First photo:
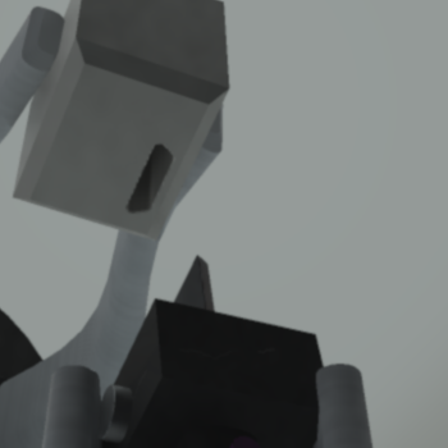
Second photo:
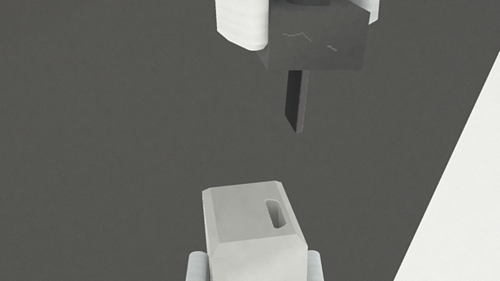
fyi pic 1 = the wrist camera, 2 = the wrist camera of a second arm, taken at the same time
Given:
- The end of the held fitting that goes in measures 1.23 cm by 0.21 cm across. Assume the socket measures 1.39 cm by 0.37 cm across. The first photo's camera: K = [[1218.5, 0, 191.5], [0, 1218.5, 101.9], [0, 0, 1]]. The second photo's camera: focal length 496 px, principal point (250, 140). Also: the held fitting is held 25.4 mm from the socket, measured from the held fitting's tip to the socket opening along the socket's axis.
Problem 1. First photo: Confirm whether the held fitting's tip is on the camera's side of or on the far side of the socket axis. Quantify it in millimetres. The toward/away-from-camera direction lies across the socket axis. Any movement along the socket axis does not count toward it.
0.2 mm to the camera's side
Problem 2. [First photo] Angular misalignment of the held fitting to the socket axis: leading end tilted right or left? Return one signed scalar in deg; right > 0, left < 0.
-4
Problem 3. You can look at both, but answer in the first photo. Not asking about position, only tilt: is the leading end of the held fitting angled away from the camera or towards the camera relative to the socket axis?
Towards
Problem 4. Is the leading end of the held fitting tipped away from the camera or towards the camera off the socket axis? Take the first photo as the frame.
Towards
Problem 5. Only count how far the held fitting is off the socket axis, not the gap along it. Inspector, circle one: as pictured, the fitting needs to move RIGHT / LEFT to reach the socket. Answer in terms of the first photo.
Left
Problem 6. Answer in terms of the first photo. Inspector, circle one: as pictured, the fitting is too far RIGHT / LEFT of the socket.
Right
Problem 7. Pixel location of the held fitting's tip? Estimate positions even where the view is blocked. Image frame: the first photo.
(188, 286)
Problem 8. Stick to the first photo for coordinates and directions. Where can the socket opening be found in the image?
(151, 180)
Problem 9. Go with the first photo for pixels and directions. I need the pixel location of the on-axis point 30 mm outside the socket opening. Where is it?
(146, 309)
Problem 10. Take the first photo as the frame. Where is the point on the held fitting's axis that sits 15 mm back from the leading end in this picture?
(197, 365)
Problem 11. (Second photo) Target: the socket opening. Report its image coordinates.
(275, 212)
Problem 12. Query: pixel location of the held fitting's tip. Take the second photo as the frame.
(293, 123)
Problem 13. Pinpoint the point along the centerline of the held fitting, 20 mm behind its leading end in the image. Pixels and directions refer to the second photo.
(301, 47)
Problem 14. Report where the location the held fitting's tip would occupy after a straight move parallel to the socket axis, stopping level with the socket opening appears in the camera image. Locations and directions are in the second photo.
(292, 205)
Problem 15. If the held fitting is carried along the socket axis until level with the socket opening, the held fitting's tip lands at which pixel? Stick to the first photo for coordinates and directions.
(187, 180)
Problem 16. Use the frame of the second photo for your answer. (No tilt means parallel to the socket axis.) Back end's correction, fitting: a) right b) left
b
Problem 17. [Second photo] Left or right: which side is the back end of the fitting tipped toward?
Right
